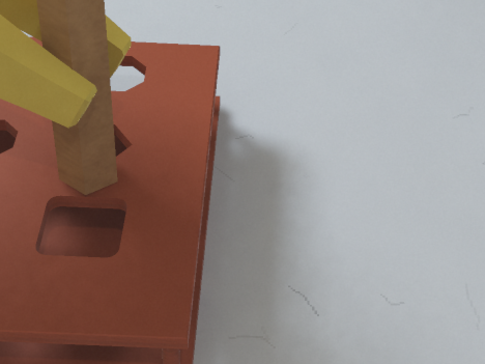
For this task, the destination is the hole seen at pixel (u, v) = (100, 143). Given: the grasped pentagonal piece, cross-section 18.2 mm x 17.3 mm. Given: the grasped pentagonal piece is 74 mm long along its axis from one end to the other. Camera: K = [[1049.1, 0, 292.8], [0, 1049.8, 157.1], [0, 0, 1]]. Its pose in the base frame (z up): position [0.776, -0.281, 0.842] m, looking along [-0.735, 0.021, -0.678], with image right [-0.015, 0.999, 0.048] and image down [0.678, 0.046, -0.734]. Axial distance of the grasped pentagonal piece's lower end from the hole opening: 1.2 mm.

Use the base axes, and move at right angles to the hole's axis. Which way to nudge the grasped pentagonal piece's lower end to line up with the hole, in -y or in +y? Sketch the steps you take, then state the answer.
Move right ≈ 4.5 mm, along [-0.22, 0.97, 0.00]
Move away from the camera ≈ 15.3 mm, along [-0.97, -0.22, 0.00]
y: 4.5 × 0.97 + 15.3 × -0.22 = 1.0 mm
Answer: +y
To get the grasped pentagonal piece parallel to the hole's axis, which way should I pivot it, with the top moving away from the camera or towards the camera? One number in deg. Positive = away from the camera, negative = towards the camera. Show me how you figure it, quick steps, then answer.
Bottom at [89, 173]
50 mm back along its center line: [77, 46]
If it were straight, that would be at [75, 46]
The difference has a component of 0.2 px away from the camera
At about 2.11 px/mm, that's 0.2 / 2.11 = 0.1 mm
Its top leans asin(0.1 / 50) = 0° that way
Answer: 0
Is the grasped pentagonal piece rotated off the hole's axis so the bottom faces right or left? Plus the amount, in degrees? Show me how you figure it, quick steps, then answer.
Bottom at [89, 173]
50 mm back along its center line: [77, 46]
If it were straight, that would be at [75, 46]
The difference has a component of 2.2 px right
At about 3.59 px/mm, that's 2.2 / 3.59 = 0.6 mm
Its top leans asin(0.6 / 50) = 1° that way, so its bottom points left
Answer: Left, 1 degree
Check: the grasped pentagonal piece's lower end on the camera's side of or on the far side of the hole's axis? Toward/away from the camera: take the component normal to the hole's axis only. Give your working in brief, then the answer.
Bottom at [89, 173], hole at [100, 143]
Gap along the axis ≈ 1.2 mm
Pushed straight in, it lands at [90, 176]
Its miss has a component of 32.1 px towards the camera
Scale that way ≈ 2.1 px/mm
Offset = 32.1 / 2.1 = 15.3 mm
Answer: Camera's side
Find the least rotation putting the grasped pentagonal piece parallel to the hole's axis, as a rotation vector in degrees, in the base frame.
[1, 0, 0]
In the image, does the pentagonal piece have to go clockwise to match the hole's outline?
No.
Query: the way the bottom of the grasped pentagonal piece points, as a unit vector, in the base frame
[0.00, -0.01, -1.00]
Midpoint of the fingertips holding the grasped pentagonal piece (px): [104, 84]
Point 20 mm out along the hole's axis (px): [95, 96]
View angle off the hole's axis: 48 degrees
